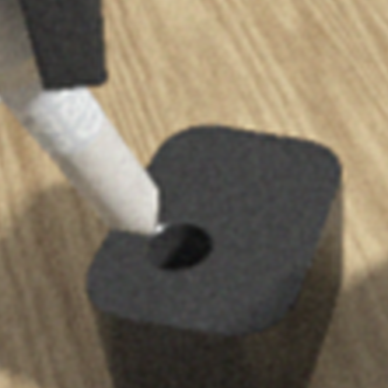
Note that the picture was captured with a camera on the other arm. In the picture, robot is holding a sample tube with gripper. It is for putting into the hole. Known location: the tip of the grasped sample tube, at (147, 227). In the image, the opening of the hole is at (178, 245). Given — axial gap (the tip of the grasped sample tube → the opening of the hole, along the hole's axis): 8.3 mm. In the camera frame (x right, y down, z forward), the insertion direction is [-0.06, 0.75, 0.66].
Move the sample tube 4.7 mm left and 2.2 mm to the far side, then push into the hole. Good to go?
Not yet. That move goes the wrong way. Tilt the sample tube's top 14° right and 12° to the far side, pivoting on its lower end. Shift the sample tube 4.7 mm right and 2.2 mm to the far side. Then slide it straight in.
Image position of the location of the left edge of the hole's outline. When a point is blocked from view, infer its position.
(145, 252)
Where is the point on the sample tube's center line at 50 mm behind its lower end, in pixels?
(14, 53)
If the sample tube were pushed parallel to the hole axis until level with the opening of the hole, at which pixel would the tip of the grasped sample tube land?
(154, 259)
